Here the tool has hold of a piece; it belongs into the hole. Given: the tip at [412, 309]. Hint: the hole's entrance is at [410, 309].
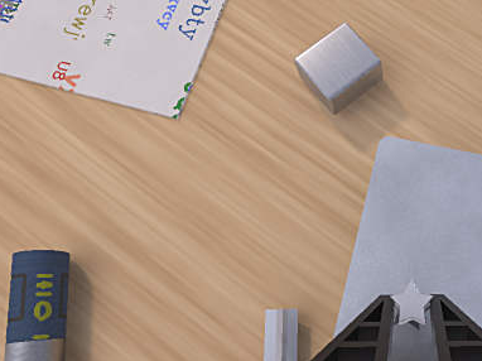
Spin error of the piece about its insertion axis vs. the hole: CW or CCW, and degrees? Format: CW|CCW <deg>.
CCW 12

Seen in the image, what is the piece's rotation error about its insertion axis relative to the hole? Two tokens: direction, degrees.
anticlockwise 12

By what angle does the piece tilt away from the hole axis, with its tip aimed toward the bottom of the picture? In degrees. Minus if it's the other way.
1

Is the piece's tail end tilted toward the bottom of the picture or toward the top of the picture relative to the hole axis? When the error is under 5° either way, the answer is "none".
none

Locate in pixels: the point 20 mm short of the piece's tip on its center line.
[412, 306]

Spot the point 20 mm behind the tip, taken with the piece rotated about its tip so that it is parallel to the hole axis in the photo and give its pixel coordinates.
[413, 307]

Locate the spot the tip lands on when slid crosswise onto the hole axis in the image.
[410, 309]

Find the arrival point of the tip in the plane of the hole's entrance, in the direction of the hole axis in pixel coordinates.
[411, 309]
